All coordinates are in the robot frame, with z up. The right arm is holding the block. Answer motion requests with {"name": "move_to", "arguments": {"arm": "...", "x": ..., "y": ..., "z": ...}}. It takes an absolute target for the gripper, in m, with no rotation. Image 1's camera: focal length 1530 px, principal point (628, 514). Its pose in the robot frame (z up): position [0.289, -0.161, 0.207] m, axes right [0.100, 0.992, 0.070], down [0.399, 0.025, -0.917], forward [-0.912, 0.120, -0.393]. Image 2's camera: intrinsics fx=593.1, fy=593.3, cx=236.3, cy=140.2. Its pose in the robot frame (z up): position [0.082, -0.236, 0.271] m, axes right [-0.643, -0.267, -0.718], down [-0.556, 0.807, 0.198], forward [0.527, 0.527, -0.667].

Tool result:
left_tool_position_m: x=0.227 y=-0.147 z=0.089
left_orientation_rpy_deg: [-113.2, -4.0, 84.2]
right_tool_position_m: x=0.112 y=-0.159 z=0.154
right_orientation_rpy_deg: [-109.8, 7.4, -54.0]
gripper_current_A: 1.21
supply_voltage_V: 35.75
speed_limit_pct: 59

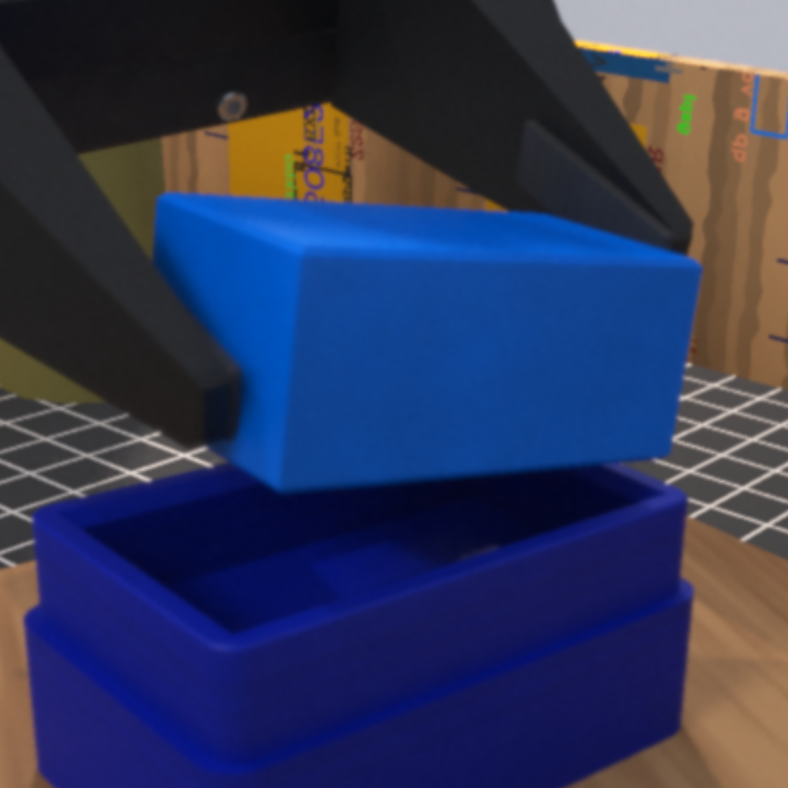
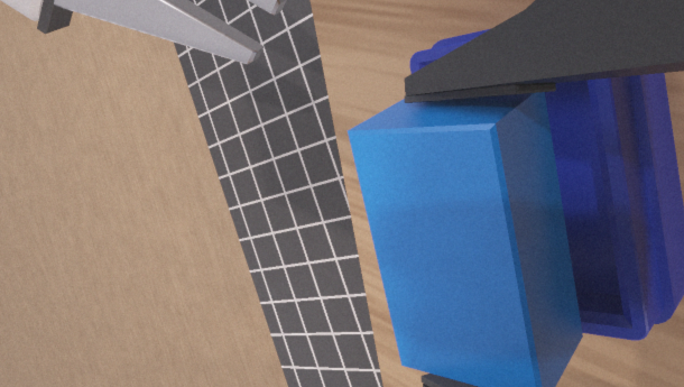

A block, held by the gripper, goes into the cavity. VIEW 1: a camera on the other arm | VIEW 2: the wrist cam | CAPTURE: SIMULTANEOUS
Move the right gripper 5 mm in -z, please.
{"name": "move_to", "arguments": {"arm": "right", "x": 0.112, "y": -0.159, "z": 0.149}}
